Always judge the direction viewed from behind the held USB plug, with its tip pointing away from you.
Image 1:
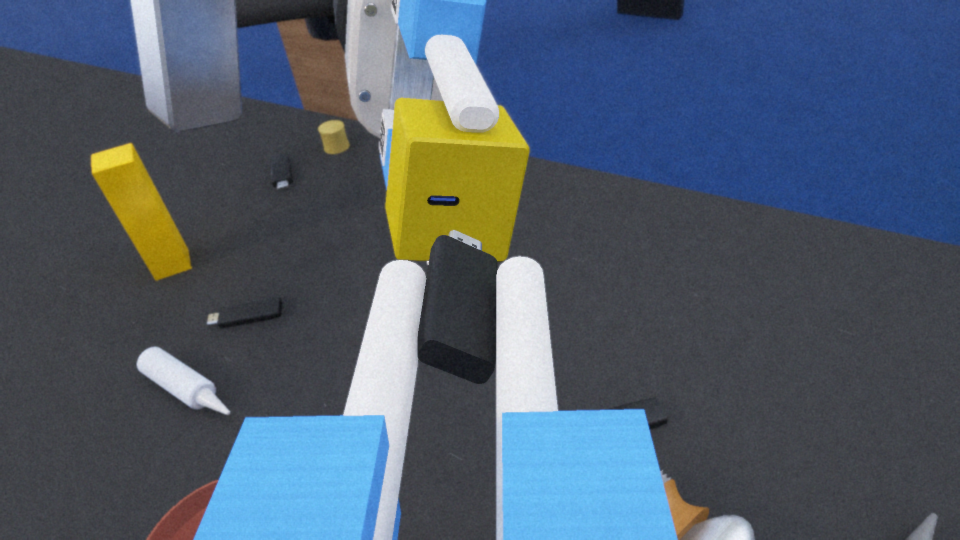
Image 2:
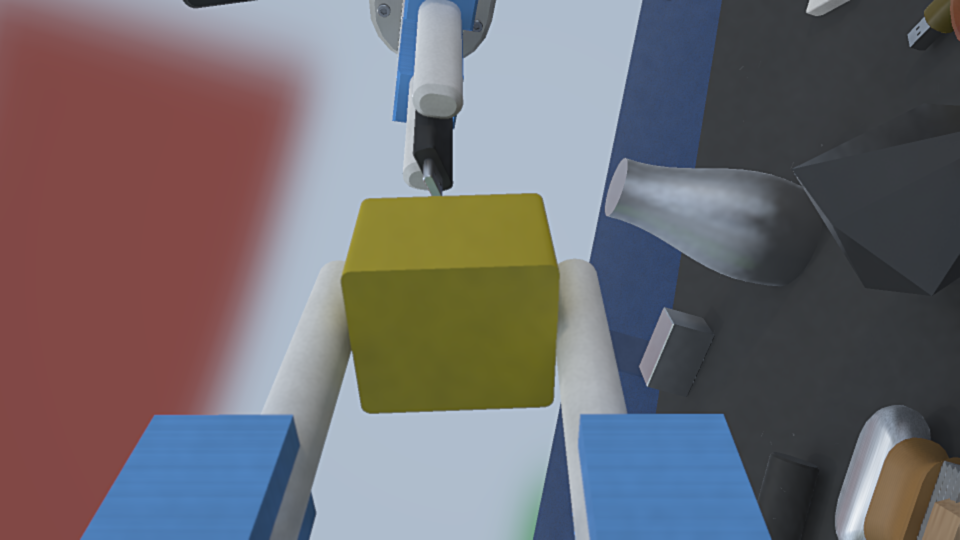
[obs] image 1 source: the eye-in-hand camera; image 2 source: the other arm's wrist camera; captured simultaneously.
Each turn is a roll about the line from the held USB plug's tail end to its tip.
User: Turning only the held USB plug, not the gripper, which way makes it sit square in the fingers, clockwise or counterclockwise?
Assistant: Counterclockwise
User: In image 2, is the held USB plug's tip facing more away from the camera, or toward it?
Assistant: Toward
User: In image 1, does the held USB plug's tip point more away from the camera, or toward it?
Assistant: Away
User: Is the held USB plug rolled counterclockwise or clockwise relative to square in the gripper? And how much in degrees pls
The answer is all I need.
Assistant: 29.5° clockwise
